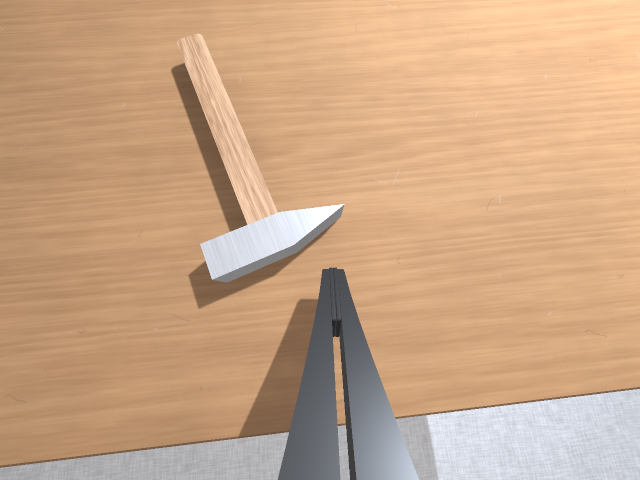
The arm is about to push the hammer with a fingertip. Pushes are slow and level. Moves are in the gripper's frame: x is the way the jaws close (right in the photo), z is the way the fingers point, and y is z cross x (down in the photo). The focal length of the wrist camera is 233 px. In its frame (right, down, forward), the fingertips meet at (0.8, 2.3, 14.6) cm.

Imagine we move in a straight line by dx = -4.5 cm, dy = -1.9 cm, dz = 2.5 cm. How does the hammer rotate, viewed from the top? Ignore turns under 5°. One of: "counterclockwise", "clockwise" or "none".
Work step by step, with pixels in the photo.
The push goes from (332, 276) to (263, 227).
In the photo, it goes mostly left.
The center of mass is at (262, 227). Projected to the push's height, it's at (260, 223).
The push's line passes through the center of mass.
Pushing left, through the center of mass, slides it with almost no turn.
Answer: none
